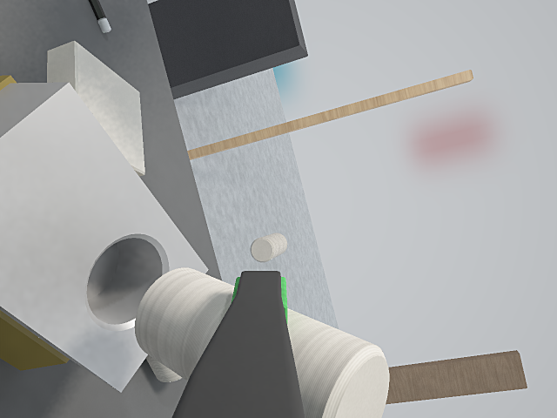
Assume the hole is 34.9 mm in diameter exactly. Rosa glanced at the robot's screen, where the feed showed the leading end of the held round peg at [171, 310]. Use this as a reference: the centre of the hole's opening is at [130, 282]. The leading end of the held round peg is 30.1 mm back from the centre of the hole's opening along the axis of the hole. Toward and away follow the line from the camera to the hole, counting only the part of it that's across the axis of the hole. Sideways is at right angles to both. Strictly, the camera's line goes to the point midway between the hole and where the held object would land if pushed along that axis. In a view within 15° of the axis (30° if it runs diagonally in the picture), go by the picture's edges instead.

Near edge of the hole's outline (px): [96, 267]
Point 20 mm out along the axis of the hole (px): [164, 295]
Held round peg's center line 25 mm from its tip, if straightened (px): [225, 333]
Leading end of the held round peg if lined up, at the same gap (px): [183, 303]
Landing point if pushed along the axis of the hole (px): [119, 288]

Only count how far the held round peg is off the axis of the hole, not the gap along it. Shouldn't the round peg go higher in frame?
Yes

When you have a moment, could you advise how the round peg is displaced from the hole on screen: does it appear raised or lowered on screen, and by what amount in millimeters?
Lowered, 3.6 mm

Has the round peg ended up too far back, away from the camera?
No

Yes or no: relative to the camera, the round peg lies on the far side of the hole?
No

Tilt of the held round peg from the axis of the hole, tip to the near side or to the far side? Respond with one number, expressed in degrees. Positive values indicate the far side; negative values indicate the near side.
3

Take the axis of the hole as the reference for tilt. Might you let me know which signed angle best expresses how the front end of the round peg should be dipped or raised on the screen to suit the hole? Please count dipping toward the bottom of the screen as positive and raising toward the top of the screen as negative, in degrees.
+3°
